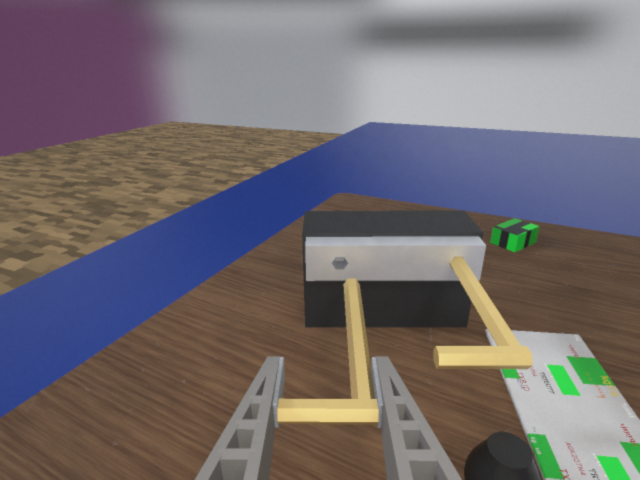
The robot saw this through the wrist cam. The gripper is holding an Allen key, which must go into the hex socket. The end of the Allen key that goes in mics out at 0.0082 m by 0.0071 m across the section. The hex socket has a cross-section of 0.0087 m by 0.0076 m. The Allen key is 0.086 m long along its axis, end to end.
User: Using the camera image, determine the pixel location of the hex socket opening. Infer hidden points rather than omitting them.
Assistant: (339, 263)
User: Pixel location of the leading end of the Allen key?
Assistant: (351, 283)
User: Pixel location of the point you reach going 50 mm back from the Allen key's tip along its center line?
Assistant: (358, 348)
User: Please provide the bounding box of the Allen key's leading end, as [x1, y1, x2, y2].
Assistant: [345, 278, 358, 289]
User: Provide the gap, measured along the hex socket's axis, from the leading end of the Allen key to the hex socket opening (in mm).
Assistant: 7.5 mm
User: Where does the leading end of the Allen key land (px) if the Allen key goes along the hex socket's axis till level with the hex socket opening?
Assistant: (350, 276)
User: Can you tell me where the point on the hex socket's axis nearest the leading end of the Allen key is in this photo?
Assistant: (340, 270)
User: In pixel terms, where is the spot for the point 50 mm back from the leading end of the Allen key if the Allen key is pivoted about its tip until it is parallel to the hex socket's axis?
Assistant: (358, 348)
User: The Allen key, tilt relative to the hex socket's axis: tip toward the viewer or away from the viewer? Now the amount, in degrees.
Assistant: 0°
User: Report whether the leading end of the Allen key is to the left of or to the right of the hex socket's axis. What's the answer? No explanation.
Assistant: right
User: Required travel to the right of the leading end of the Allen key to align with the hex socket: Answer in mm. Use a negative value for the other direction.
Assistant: -5.1
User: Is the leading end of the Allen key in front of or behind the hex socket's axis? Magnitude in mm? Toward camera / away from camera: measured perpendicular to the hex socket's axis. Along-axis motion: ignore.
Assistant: behind, 8.5 mm
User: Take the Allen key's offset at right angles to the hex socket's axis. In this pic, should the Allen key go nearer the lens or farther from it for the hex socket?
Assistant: Nearer
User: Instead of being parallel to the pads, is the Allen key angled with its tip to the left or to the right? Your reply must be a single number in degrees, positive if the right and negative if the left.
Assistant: 0
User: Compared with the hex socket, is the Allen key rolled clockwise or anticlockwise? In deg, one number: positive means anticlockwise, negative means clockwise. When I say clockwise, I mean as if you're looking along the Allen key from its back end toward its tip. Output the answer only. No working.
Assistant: 0
